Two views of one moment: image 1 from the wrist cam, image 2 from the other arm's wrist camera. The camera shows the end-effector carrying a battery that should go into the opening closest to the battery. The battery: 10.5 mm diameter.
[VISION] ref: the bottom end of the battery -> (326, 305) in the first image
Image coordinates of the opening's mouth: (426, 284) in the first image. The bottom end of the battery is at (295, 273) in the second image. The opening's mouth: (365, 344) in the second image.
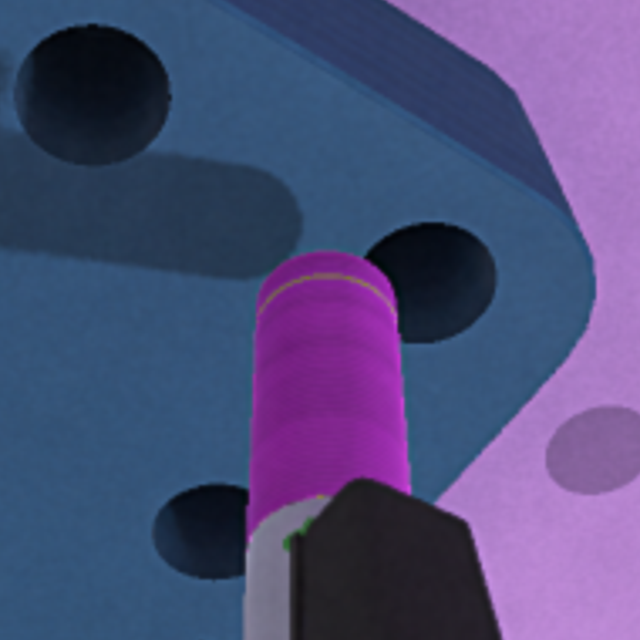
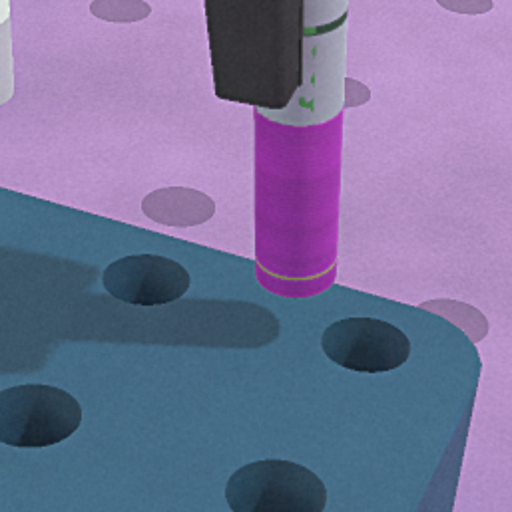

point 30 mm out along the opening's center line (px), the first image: (490, 525)
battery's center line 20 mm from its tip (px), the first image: (329, 489)
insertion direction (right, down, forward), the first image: [-0.08, -0.58, 0.81]
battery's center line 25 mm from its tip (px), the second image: (298, 107)
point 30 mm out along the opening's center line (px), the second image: (392, 144)
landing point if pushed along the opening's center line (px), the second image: (290, 330)
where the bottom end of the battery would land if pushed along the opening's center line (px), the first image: (315, 243)
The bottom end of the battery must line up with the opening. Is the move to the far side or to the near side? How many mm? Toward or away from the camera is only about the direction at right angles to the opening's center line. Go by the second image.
near side, 1.3 mm
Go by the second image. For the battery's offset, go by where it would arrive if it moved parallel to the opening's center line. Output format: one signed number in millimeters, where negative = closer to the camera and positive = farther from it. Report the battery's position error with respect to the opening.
1.3
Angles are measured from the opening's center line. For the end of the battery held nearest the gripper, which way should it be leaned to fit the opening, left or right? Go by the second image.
right
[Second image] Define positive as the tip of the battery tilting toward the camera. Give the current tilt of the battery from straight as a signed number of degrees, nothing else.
-5.0
